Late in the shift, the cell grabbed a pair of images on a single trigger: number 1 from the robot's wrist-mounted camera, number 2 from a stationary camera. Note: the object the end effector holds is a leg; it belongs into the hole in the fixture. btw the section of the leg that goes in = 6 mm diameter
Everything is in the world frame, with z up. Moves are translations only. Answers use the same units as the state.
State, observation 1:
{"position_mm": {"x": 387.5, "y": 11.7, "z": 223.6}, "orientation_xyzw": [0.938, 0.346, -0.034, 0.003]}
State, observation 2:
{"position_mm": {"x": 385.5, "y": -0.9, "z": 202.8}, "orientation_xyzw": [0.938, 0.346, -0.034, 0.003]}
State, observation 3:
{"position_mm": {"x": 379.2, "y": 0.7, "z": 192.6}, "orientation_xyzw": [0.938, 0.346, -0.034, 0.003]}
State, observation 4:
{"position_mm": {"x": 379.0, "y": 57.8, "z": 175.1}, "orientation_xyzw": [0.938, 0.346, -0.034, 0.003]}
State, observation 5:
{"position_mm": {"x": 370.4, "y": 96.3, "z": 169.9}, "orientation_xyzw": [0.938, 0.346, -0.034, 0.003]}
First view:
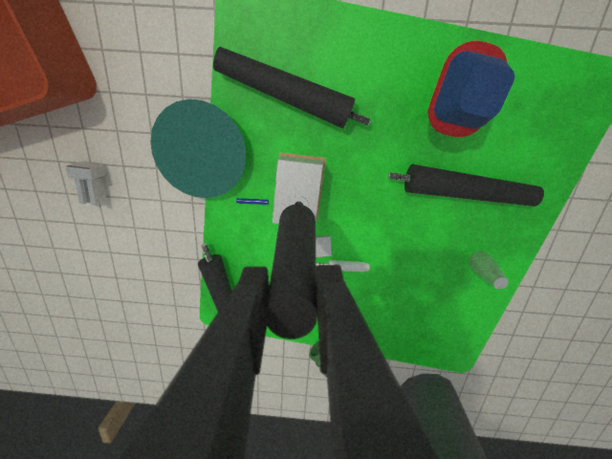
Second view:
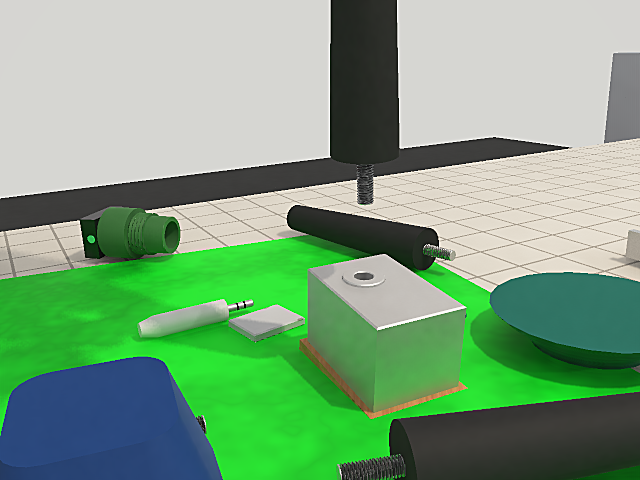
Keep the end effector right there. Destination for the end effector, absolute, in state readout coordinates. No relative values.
{"x": 370.4, "y": 96.3, "z": 169.9}

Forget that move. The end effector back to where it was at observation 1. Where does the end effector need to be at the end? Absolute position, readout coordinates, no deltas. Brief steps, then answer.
Now at {"x": 370.4, "y": 96.3, "z": 169.9}
Move by {"x": 17.1, "y": -84.6, "z": 53.7}
x: 370.4 + 17.1 = 387.5
y: 96.3 - 84.6 = 11.7
z: 169.9 + 53.7 = 223.6
Answer: {"x": 387.5, "y": 11.7, "z": 223.6}
